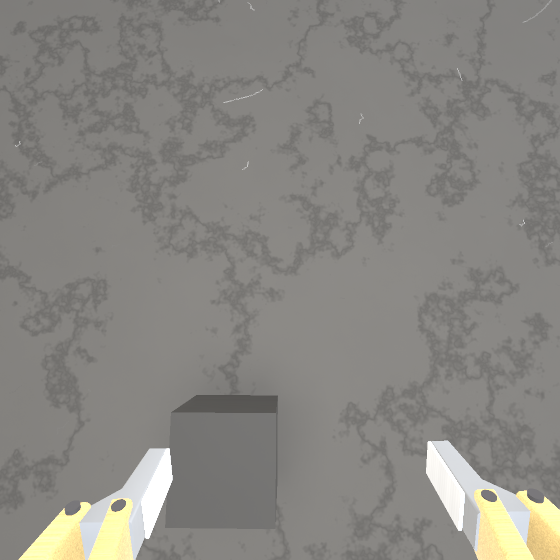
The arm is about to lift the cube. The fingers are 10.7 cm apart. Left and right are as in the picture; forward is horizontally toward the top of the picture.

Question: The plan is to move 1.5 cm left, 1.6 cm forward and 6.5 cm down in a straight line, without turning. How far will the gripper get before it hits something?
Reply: About 4.2 cm
